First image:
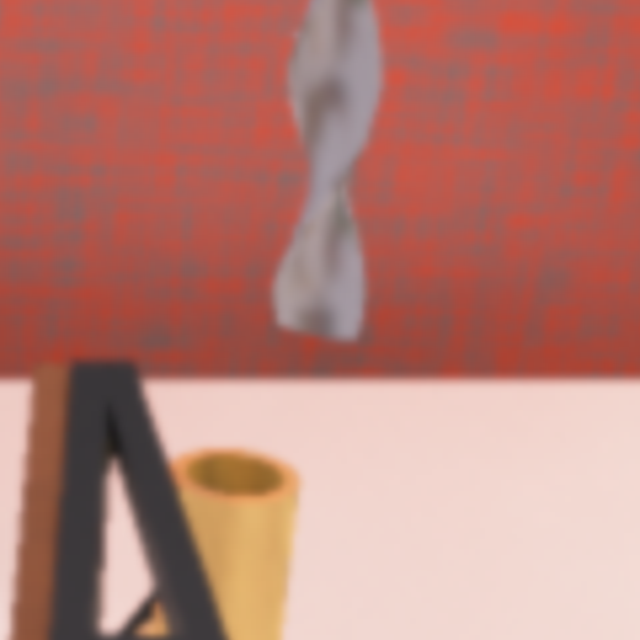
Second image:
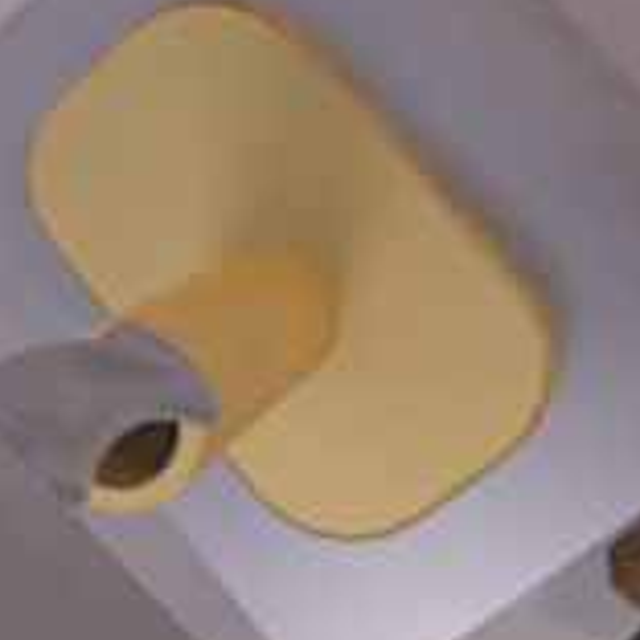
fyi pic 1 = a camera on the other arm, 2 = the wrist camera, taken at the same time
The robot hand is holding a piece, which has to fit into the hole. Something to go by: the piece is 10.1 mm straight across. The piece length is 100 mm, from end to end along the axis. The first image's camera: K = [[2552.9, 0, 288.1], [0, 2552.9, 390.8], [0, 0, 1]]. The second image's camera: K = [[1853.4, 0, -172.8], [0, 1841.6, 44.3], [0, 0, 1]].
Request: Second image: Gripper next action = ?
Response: Tilt the piece's tail end 2 deg to the right, pivoting on its leading end. Shift the piece 9 mm to the left and 8 mm toward the bottom of the picture. Then push it straight in.
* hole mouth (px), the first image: [235, 474]
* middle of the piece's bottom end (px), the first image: [317, 328]
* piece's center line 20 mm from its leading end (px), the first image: [329, 157]
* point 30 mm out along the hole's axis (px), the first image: [262, 220]
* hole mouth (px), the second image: [112, 421]
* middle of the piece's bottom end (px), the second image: [163, 373]
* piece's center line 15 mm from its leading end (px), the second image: [86, 410]
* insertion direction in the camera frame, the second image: [0.45, -0.03, 0.89]
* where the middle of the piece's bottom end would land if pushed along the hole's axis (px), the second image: [218, 337]
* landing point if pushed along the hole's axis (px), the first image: [302, 450]
